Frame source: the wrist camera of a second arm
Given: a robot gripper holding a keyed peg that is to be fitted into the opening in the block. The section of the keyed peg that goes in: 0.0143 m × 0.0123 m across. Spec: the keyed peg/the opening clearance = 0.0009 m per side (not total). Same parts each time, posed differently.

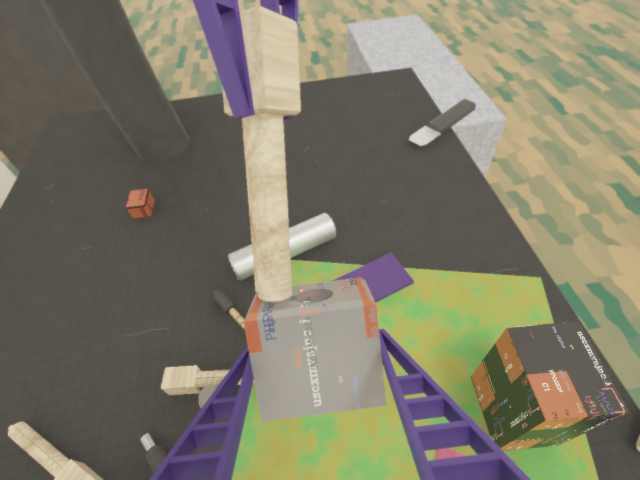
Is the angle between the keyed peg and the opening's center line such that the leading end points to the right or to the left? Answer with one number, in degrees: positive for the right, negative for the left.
-5
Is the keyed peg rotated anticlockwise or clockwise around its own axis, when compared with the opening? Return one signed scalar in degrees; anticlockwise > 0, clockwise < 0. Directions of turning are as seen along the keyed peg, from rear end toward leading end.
-34
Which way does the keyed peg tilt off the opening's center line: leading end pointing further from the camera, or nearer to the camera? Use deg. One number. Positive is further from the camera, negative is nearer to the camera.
+3
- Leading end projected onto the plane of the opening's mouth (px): (276,299)

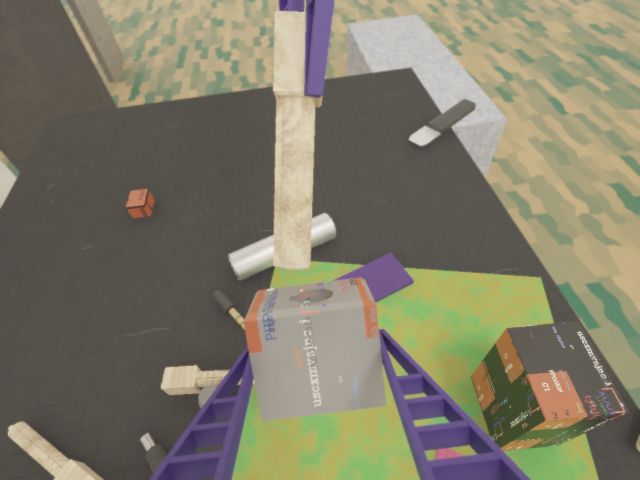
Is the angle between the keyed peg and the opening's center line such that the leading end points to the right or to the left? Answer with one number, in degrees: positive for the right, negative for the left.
-10
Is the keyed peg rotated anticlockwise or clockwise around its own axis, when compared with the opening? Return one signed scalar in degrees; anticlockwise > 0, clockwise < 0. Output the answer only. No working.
+1
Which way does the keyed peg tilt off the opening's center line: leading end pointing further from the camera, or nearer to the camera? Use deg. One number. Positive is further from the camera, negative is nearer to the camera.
-5
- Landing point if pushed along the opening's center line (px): (297,287)

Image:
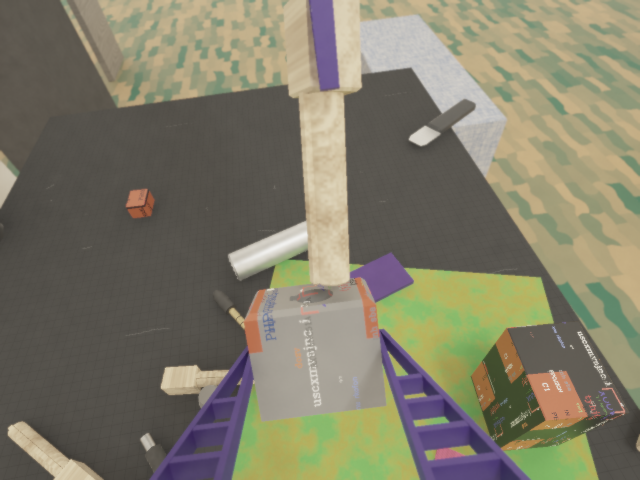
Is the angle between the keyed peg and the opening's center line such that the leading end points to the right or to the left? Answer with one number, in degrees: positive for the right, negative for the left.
-4
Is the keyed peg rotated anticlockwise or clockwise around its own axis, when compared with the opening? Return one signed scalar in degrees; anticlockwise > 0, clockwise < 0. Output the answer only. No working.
+24
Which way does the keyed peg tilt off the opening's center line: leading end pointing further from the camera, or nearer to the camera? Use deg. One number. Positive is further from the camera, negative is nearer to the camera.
+2
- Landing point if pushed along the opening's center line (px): (334,293)

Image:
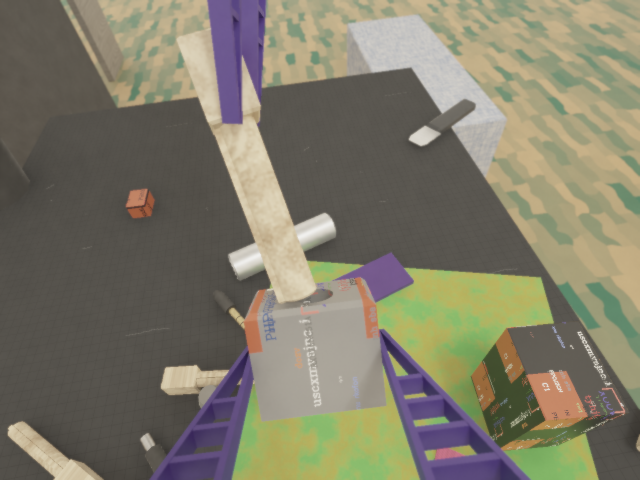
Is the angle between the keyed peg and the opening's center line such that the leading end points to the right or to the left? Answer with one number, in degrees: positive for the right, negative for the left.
+12
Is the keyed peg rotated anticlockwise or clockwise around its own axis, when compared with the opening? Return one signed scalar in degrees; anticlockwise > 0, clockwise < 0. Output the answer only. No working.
+11
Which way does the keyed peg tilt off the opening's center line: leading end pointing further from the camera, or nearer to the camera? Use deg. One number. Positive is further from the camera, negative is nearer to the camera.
-6
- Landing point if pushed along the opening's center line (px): (301,300)

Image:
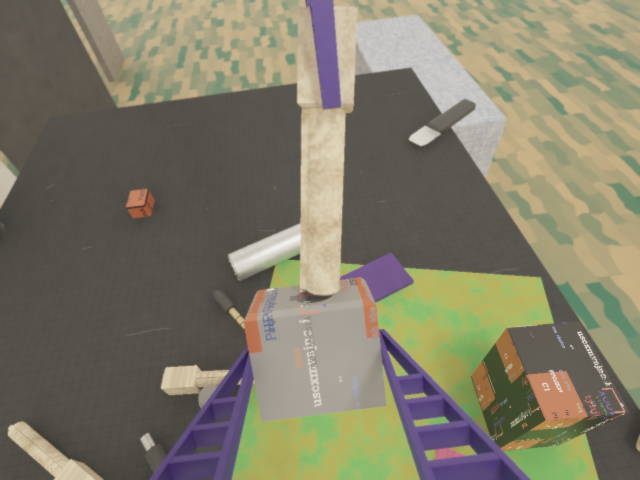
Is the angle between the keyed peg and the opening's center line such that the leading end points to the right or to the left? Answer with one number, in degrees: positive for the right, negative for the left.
-8
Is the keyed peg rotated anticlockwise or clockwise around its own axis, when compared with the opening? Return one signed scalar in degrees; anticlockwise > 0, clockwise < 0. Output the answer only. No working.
-5
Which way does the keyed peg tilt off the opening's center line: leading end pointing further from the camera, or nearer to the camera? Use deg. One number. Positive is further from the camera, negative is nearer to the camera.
+1
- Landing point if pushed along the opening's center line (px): (322,292)

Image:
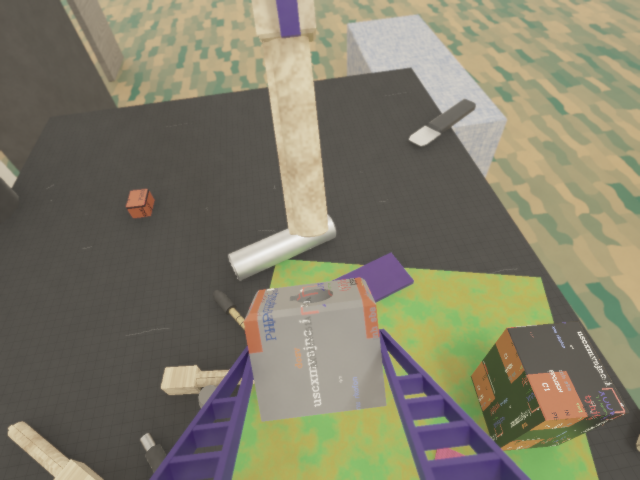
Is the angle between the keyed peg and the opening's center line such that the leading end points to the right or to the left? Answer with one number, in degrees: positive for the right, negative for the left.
-1
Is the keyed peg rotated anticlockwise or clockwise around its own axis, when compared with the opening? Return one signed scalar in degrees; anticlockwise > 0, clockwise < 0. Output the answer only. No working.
-1
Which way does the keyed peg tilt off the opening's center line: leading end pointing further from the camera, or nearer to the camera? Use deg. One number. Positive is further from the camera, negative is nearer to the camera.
+8
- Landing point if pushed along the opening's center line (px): (319,289)

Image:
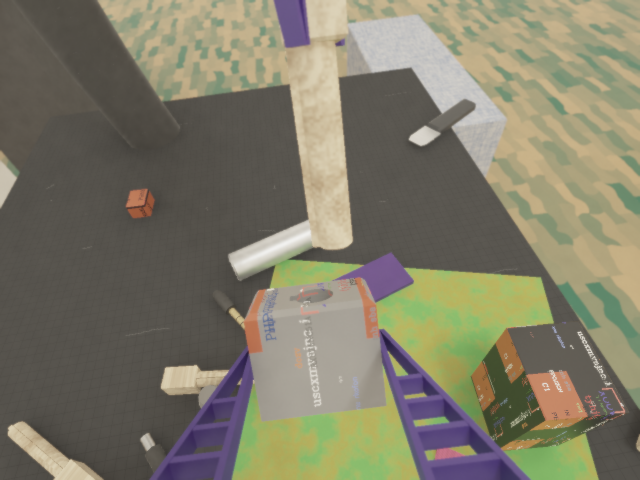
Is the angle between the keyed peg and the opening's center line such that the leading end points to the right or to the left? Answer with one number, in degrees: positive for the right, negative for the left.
0
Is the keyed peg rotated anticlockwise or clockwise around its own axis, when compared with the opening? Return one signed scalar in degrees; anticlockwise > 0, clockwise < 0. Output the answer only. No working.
+3
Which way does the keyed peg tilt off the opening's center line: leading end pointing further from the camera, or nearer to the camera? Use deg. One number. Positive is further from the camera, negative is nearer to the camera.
+13
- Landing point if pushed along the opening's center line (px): (341,291)

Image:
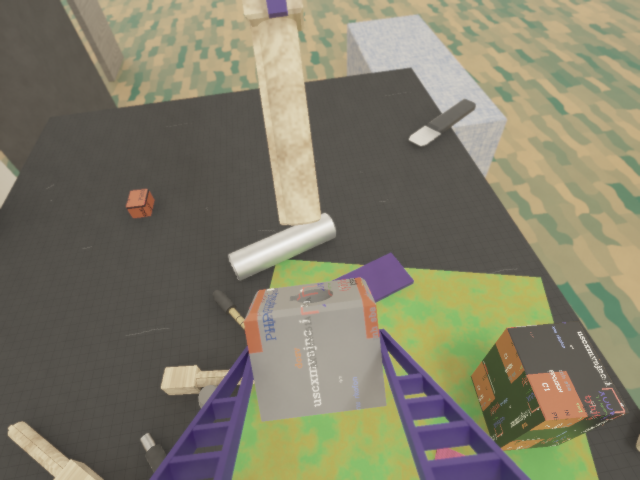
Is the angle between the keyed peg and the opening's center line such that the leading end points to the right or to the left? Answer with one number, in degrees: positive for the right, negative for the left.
0
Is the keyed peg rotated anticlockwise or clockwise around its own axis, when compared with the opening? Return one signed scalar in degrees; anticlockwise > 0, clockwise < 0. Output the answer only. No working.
0
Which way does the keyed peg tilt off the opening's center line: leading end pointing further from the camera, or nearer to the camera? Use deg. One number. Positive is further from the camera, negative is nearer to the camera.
0
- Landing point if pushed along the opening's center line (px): (314,295)
